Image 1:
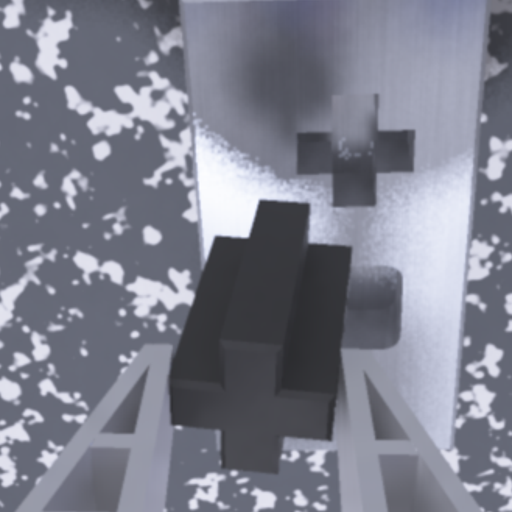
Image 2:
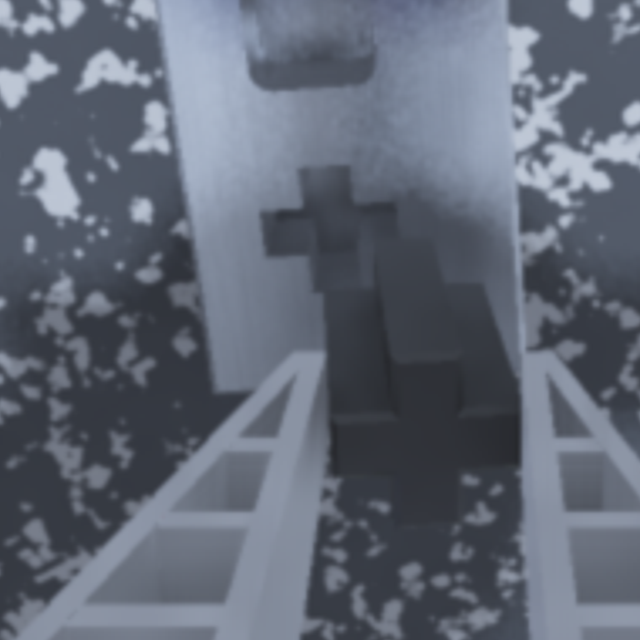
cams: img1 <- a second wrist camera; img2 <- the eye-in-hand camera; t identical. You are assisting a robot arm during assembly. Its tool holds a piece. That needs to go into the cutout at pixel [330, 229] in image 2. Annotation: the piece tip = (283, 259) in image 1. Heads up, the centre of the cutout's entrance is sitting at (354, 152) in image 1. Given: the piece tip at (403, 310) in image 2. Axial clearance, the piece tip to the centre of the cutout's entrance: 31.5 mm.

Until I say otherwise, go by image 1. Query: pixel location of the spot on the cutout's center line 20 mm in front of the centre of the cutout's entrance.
(359, 207)
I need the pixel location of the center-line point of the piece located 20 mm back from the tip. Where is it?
(264, 346)
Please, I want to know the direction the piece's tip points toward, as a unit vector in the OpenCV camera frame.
[0.13, -0.61, 0.78]
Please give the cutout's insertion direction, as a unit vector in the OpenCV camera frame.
[0.05, -0.57, 0.82]
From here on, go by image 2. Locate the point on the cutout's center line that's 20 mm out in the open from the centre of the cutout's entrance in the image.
(320, 291)
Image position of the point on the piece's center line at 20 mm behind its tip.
(417, 385)
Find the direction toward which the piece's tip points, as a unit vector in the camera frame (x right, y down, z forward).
[-0.12, -0.31, 0.94]
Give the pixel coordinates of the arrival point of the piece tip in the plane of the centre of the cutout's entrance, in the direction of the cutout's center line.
(405, 210)
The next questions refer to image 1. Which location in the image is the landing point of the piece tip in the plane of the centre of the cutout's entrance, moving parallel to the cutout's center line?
(288, 166)
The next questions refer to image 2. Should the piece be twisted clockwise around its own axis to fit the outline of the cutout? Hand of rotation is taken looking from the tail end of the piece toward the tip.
No
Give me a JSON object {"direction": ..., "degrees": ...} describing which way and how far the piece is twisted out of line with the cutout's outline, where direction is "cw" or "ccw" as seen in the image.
{"direction": "cw", "degrees": 4}
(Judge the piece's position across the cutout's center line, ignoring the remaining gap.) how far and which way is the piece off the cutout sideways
10 mm right
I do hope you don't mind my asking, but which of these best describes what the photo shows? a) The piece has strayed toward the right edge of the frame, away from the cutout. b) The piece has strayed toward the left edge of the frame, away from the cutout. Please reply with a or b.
a
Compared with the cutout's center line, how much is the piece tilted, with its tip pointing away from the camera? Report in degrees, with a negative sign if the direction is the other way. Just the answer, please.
4
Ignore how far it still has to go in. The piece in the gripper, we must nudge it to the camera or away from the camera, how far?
Away from the camera, 4 mm.
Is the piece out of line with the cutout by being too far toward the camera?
Yes
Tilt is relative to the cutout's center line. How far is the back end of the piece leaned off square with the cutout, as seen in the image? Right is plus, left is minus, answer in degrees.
4°
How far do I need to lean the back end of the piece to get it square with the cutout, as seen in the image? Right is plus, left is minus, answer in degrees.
-4°
